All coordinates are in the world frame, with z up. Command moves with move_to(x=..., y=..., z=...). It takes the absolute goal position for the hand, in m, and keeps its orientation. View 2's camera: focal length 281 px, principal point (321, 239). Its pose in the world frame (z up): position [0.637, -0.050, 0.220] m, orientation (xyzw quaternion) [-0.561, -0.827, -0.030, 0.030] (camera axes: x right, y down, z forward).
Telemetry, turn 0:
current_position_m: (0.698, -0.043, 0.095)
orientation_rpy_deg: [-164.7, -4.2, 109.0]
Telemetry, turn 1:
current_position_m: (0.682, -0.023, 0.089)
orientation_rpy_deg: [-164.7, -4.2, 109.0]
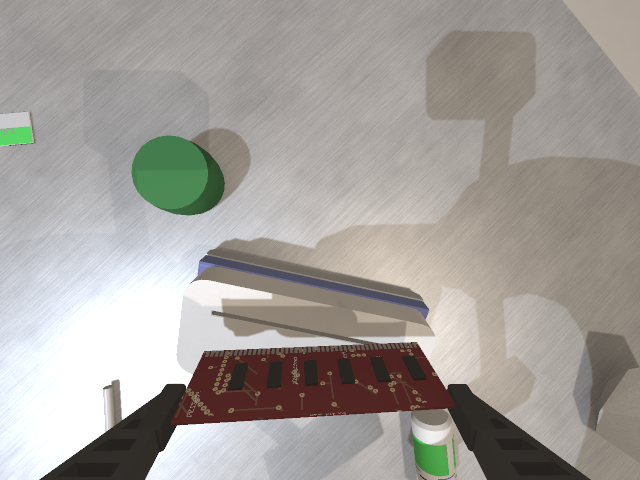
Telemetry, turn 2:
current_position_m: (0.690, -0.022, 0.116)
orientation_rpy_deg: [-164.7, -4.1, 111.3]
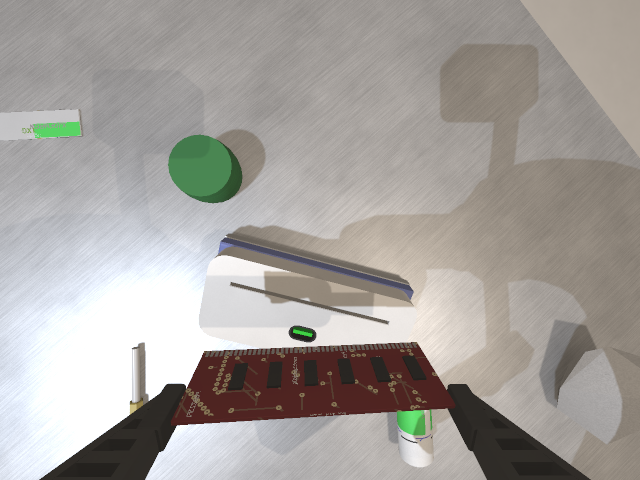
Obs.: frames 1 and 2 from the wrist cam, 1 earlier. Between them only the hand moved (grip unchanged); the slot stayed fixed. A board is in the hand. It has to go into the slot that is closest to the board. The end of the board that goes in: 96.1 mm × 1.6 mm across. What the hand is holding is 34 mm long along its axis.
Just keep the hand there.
move_to(x=0.690, y=-0.022, z=0.116)
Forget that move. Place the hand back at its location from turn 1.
move_to(x=0.682, y=-0.023, z=0.089)
